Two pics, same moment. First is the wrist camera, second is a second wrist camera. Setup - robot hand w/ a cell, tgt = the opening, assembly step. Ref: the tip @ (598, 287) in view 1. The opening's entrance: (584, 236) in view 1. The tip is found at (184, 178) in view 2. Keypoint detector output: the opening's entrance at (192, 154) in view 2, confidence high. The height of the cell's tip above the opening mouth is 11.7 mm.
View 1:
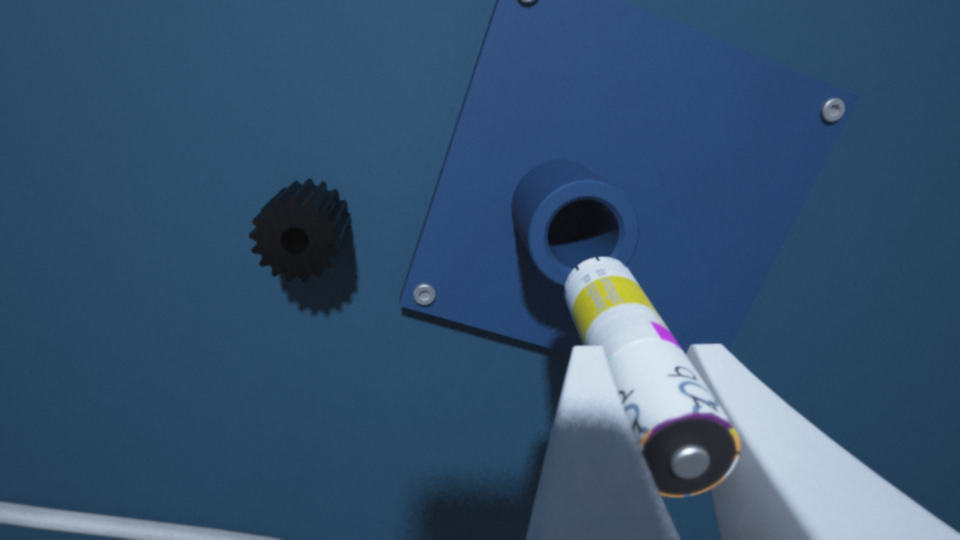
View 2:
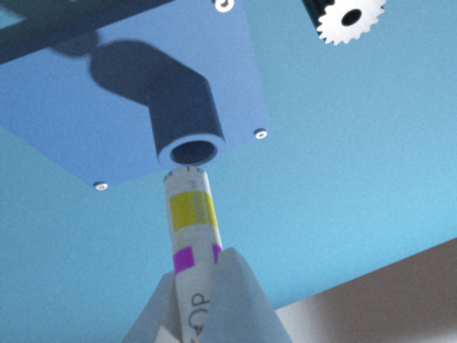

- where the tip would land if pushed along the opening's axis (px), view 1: (584, 269)
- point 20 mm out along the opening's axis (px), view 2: (204, 206)
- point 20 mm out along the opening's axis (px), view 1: (610, 265)

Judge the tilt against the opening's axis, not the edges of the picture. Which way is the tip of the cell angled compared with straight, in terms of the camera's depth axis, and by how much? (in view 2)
Away from the camera, 6°
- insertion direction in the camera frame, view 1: [-0.09, -0.33, 0.94]

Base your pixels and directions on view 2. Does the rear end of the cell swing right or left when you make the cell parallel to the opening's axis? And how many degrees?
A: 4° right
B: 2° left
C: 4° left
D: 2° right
D

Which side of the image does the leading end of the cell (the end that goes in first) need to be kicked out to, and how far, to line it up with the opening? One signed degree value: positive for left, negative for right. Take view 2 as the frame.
2°
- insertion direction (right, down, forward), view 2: [-0.23, -0.86, 0.45]

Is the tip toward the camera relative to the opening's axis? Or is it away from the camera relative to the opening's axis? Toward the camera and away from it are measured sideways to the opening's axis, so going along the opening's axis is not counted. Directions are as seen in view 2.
toward

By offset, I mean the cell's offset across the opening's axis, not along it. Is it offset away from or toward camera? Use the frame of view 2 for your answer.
Toward
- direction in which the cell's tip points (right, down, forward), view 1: [-0.06, -0.42, 0.91]
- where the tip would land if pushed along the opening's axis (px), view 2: (178, 148)
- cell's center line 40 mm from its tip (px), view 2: (206, 303)

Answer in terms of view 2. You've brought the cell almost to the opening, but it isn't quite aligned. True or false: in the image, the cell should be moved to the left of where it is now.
False

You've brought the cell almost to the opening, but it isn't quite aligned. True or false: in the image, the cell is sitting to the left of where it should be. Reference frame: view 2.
True
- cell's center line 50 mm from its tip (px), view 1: (687, 458)

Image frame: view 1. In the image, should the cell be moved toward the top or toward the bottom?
Top

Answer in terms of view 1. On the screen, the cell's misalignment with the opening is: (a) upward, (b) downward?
(b) downward
